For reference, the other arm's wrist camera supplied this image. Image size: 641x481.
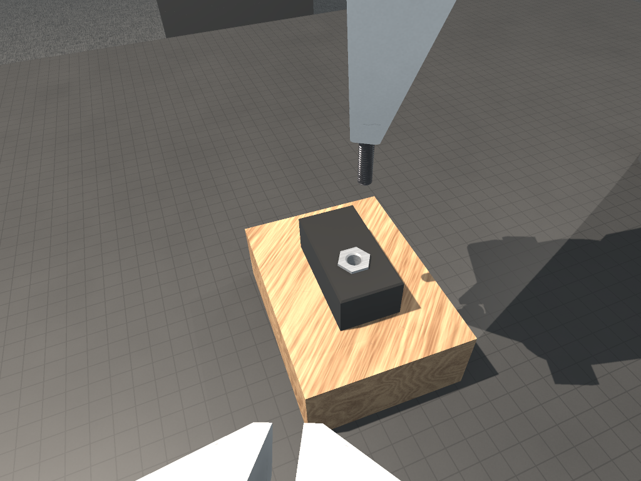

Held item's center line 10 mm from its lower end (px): (365, 160)
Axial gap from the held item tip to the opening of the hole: 44.4 mm
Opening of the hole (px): (354, 259)
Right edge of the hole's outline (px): (361, 259)
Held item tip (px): (364, 181)
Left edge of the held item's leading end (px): (357, 181)
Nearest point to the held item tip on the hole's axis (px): (357, 181)
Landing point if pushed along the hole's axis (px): (360, 258)
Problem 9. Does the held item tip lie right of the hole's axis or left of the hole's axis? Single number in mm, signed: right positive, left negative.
3.0
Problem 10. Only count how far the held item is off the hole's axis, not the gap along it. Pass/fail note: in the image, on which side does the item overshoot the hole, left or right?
Right
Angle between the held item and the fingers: 7°
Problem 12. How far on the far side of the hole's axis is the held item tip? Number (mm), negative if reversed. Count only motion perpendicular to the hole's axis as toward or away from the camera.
0.4
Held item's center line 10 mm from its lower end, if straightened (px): (365, 160)
